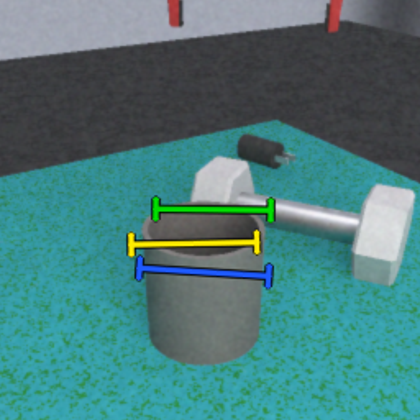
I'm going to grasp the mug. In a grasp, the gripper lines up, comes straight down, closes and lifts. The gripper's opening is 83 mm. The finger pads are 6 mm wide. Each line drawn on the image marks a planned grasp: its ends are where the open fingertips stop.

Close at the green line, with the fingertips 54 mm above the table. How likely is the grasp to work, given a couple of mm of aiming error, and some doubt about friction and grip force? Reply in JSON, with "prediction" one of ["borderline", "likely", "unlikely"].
{"prediction": "unlikely"}
